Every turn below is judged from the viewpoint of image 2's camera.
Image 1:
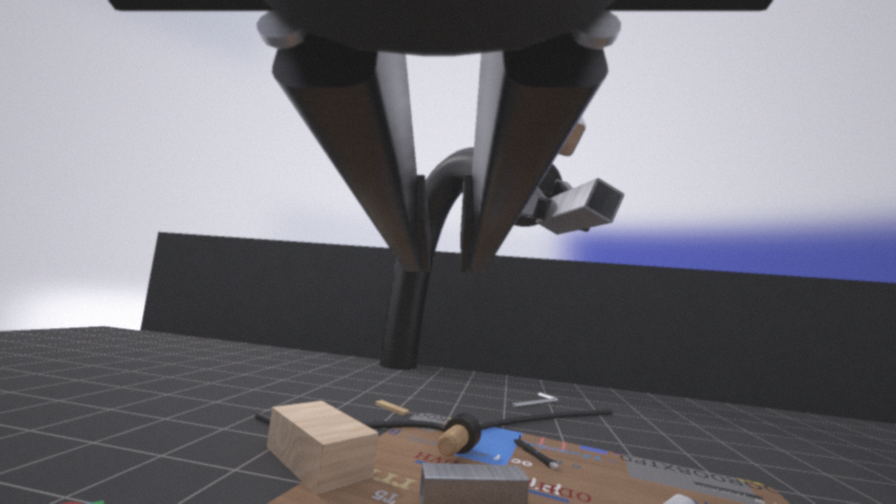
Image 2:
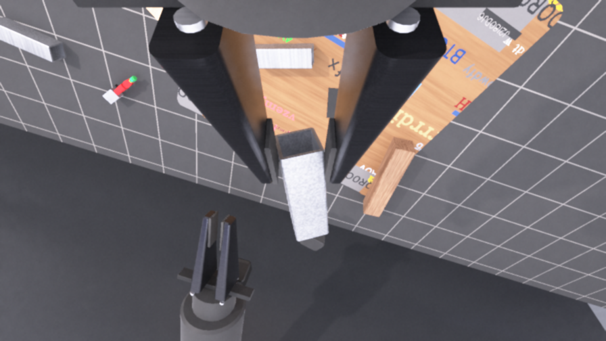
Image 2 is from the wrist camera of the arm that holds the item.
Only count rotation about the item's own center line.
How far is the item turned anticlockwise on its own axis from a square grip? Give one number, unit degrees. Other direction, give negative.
13
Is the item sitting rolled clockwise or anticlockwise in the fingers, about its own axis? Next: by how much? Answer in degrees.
13° anticlockwise
